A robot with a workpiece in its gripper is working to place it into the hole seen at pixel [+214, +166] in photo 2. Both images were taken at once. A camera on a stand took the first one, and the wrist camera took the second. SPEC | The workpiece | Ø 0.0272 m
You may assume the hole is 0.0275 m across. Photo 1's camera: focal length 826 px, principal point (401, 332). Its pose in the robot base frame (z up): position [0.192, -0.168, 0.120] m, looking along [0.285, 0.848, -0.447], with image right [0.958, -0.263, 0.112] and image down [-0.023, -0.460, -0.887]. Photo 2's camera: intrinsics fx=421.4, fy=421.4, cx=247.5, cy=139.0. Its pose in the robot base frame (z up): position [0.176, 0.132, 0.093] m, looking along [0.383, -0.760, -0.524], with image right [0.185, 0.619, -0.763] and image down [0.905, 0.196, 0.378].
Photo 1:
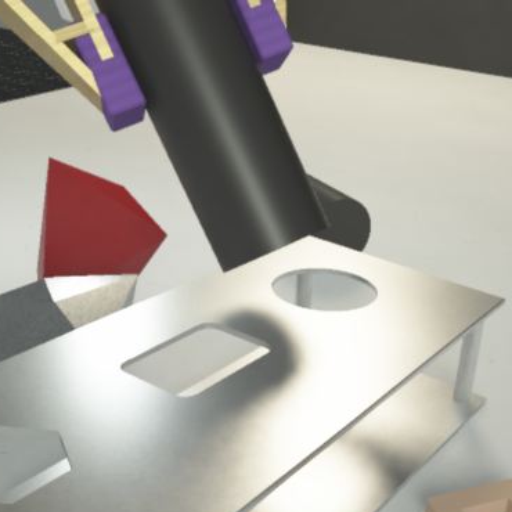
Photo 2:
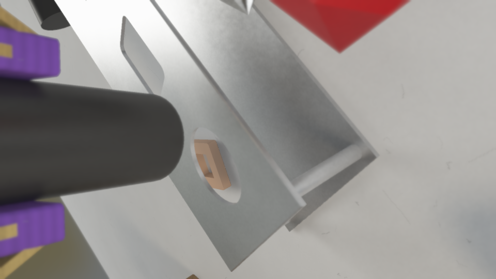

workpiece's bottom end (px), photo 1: (277, 249)
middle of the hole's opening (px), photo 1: (325, 288)
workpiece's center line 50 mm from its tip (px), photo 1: (182, 45)
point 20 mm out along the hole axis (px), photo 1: (330, 214)
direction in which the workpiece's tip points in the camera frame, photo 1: [0.40, 0.90, 0.16]
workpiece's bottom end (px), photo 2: (148, 137)
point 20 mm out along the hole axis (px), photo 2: (160, 194)
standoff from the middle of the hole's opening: 14.7 mm
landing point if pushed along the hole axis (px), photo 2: (188, 121)
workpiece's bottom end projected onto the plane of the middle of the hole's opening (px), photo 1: (274, 305)
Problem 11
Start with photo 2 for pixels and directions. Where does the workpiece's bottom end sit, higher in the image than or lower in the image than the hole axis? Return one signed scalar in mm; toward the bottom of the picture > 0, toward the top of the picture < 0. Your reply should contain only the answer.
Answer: -17.1
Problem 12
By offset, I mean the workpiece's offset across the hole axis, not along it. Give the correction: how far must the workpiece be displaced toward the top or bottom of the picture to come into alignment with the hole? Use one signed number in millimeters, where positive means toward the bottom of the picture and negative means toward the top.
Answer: +17.1 mm
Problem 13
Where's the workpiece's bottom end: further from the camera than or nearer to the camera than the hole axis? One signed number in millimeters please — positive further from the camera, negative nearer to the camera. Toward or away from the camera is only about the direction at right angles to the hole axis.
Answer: 3.0
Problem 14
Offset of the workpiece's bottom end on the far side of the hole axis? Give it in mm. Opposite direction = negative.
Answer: 3.0
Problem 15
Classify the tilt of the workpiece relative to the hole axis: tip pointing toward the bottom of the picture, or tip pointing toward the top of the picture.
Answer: down
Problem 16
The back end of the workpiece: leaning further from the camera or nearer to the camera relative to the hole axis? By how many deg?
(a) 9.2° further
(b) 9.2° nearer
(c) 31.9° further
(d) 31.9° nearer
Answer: d
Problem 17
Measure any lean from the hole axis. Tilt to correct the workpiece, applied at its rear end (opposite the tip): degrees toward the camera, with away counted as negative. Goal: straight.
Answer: -31.9°
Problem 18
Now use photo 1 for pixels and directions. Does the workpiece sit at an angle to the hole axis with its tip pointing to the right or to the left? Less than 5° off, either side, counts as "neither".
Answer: right
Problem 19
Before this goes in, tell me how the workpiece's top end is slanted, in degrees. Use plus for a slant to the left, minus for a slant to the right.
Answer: +28.1°
